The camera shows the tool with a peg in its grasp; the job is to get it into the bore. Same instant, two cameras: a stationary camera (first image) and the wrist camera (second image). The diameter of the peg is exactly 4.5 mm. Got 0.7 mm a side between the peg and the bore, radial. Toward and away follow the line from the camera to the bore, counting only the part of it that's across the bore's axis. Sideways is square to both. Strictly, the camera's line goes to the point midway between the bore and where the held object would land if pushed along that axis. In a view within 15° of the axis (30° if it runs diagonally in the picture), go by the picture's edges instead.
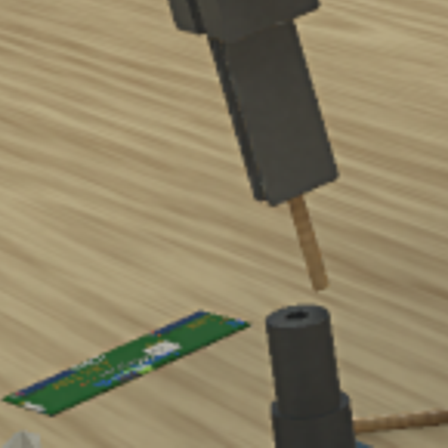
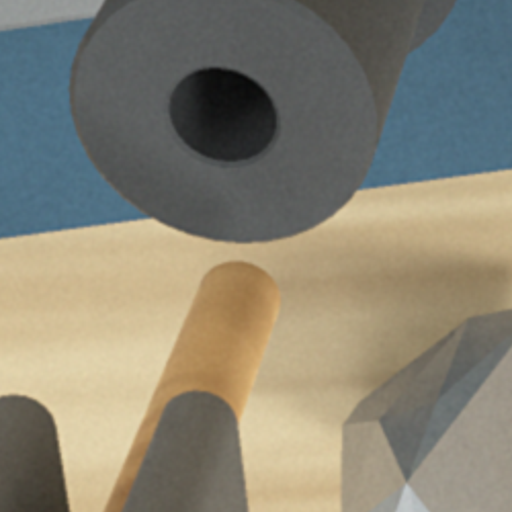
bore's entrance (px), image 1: (297, 315)
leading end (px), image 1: (321, 287)
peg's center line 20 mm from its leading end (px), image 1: (300, 214)
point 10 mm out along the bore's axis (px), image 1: (291, 278)
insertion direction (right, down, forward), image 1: [0.15, 0.98, 0.11]
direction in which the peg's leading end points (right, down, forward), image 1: [0.28, 0.95, 0.11]
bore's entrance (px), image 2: (221, 117)
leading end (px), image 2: (239, 297)
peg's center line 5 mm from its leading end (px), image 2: (222, 340)
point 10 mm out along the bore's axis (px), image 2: (178, 215)
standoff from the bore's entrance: 5.0 mm
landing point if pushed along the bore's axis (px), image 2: (258, 247)
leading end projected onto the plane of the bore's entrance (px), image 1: (324, 306)

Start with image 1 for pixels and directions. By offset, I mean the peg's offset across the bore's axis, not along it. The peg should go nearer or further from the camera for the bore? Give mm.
Nearer, 4.4 mm.

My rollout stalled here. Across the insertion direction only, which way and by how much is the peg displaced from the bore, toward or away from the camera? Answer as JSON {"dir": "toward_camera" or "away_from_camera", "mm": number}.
{"dir": "away_from_camera", "mm": 4.4}

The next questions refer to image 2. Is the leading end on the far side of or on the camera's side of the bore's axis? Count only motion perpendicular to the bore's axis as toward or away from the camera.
far side

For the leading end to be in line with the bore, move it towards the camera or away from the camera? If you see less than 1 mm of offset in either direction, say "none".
towards
